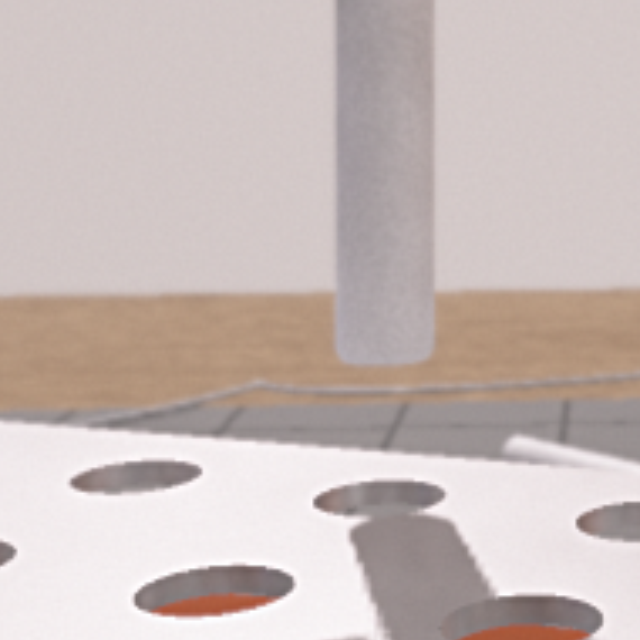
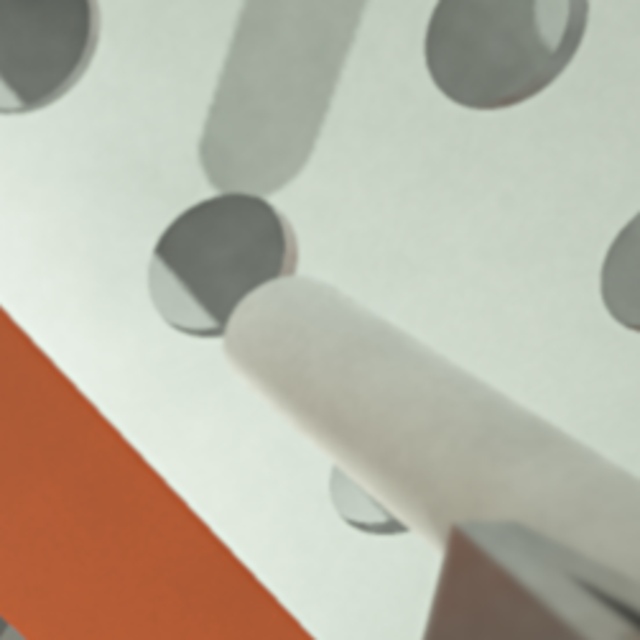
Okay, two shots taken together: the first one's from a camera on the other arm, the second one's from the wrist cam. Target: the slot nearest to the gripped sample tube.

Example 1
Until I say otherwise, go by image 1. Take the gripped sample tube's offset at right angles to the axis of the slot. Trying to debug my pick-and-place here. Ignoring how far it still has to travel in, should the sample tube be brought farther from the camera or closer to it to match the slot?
Closer

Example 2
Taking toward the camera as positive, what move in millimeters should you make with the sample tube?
1.4 mm

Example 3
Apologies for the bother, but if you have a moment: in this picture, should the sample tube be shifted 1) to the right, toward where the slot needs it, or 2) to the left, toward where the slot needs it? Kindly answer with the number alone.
2

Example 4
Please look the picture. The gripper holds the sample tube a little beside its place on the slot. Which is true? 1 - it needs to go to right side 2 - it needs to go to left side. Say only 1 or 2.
2
